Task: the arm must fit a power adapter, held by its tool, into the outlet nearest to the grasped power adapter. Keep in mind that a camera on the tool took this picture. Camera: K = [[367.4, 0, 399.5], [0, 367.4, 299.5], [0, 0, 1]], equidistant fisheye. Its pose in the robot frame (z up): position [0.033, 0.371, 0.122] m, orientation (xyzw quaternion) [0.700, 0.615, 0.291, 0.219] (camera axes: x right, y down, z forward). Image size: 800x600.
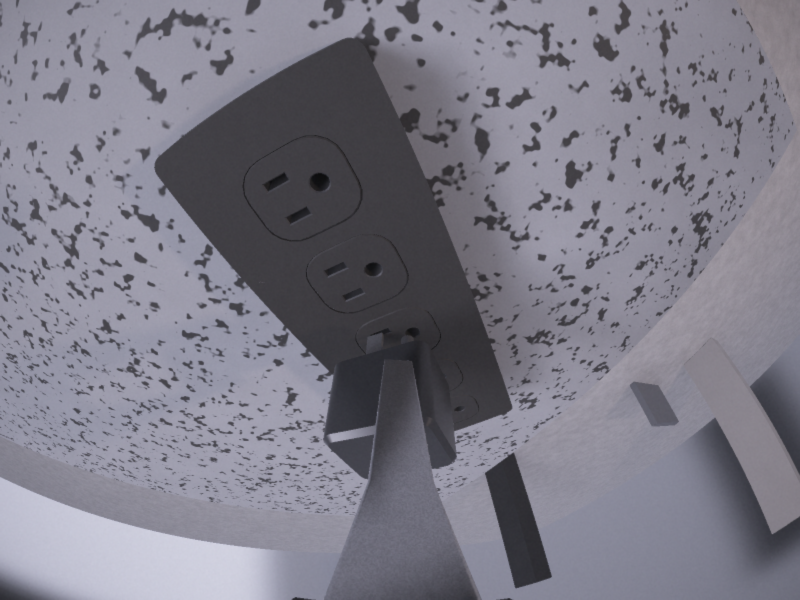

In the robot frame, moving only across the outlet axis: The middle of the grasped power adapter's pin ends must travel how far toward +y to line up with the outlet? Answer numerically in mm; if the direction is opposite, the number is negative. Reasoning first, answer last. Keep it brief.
Move to the right ≈ 2.4 mm, along [-0.03, 1.00, 0.00]
Move away from the viewer ≈ -0.1 mm, along [1.00, 0.03, 0.00]
y: 2.4 × 1.0 + -0.1 × 0.03 = 2.4 mm
Answer: 2.4

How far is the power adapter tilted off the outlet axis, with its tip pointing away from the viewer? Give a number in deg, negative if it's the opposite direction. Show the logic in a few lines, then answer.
Tip at (393, 342)
10 mm back along its center line: (393, 360)
If it were straight, that would be at (397, 362)
The difference has a component of 1.7 px toward the viewer
At about 1.61 px/mm, that's 1.7 / 1.61 = 1.1 mm
Its tail end leans asin(1.1 / 10) = 6° that way, so its tip points away from the viewer
Answer: 6

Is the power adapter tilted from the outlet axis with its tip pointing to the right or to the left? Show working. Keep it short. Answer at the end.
Tip at (393, 342)
10 mm back along its center line: (393, 360)
If it were straight, that would be at (397, 362)
The difference has a component of 3.3 px to the left
At about 2.62 px/mm, that's 3.3 / 2.62 = 1.3 mm
Its tail end leans asin(1.3 / 10) = 7° that way, so its tip points to the right
Answer: Right

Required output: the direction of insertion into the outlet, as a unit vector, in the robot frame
[0.00, 0.00, -1.00]

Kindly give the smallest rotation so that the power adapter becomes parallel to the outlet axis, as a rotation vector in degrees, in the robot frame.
[-7, 6, 0]

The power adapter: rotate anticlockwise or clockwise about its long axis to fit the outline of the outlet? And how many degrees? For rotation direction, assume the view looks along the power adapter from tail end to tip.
1° anticlockwise

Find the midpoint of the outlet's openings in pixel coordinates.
(399, 338)

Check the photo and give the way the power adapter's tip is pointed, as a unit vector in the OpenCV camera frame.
[0.00, -0.60, 0.80]

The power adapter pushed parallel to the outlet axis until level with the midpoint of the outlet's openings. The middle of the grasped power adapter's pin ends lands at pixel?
(393, 339)
